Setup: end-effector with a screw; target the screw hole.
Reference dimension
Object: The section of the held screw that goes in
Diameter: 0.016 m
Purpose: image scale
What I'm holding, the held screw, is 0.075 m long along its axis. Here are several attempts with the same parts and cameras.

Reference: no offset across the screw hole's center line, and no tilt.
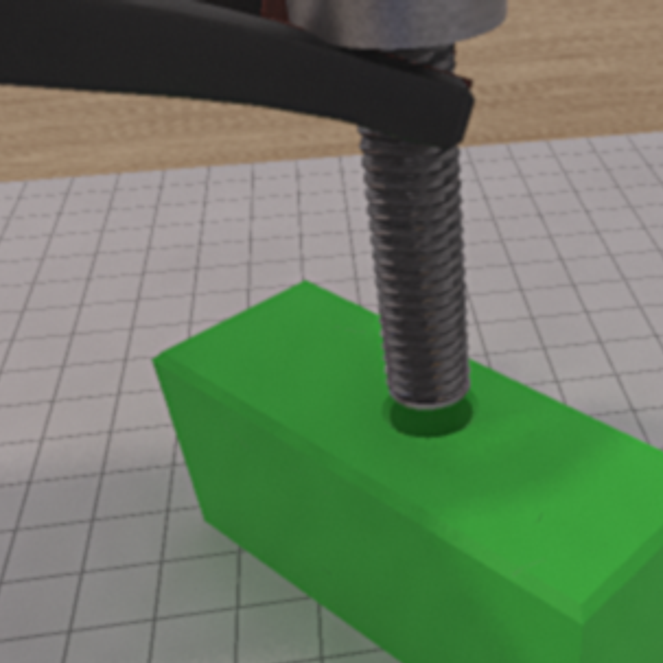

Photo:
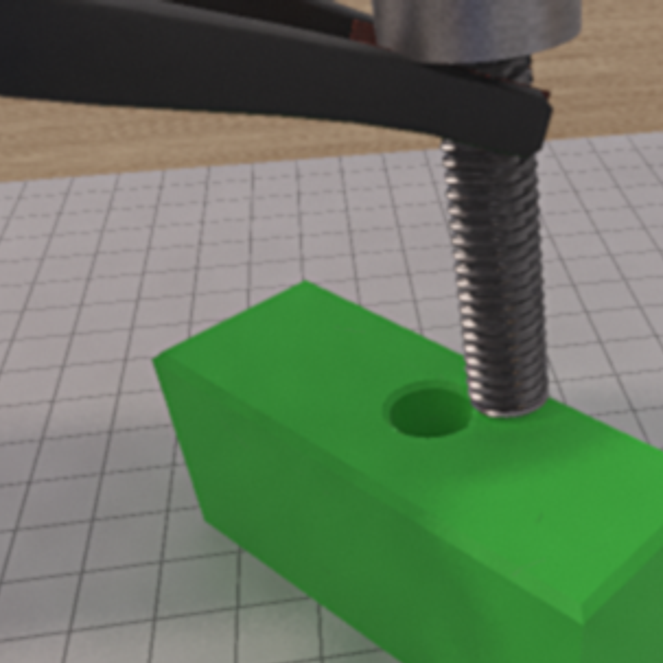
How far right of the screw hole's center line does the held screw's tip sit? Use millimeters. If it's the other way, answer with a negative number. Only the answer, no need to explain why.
15
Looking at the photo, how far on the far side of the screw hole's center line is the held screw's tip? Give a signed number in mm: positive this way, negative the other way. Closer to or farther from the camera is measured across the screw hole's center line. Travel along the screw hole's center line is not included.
1
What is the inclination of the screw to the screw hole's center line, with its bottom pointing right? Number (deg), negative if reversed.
4
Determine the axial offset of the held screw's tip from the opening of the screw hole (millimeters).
1

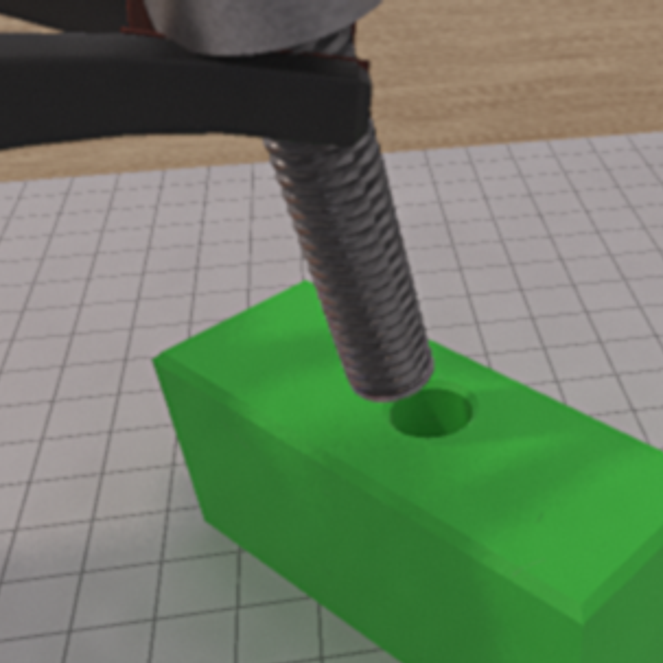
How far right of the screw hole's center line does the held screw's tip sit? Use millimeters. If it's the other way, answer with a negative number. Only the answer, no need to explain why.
-7
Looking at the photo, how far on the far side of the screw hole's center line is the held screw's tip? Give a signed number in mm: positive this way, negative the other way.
-6
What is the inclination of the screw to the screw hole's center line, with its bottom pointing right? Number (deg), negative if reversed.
8
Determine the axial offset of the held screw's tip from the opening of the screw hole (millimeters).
13

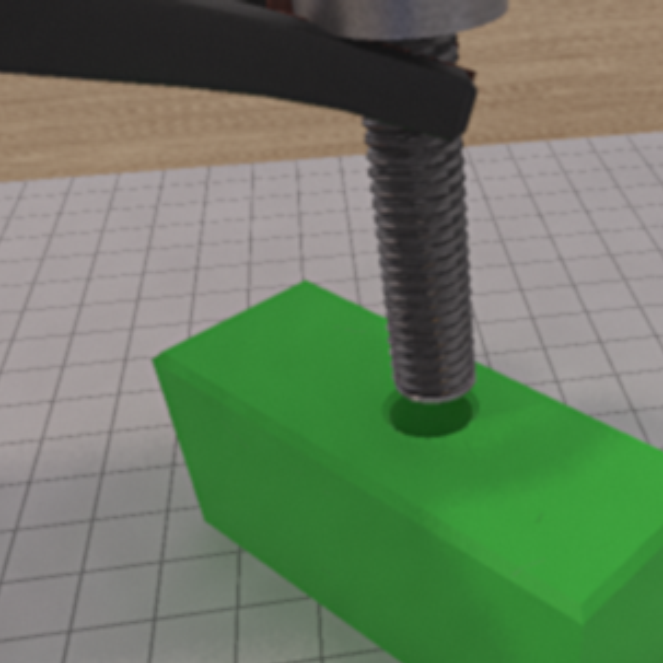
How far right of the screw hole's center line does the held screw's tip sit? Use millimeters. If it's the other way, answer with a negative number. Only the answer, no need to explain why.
1
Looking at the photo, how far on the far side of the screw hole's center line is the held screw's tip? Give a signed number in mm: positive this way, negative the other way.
1
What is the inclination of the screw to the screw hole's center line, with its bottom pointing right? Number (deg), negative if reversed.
1
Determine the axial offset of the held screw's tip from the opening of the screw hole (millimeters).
5

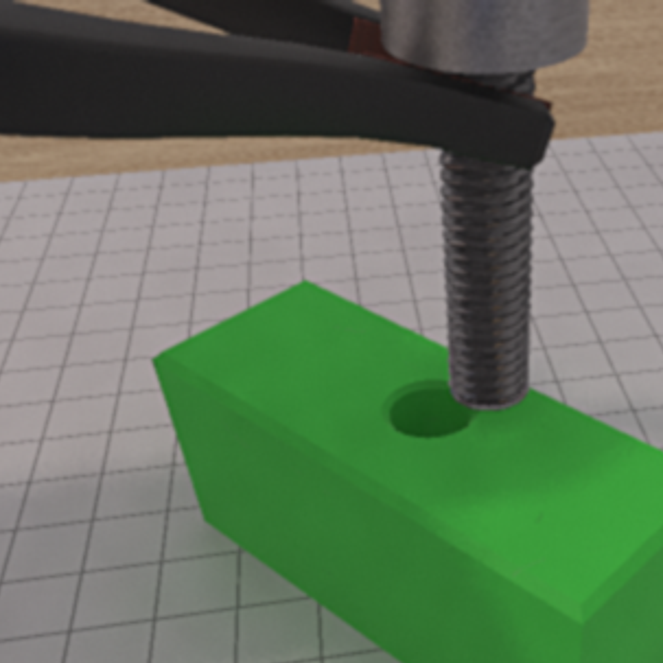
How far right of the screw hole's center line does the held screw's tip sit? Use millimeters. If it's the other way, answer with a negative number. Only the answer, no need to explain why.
12
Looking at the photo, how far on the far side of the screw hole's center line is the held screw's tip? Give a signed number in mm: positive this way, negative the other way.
5
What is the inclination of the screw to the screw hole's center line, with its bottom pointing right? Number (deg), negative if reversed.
-1
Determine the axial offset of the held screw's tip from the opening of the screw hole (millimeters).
0
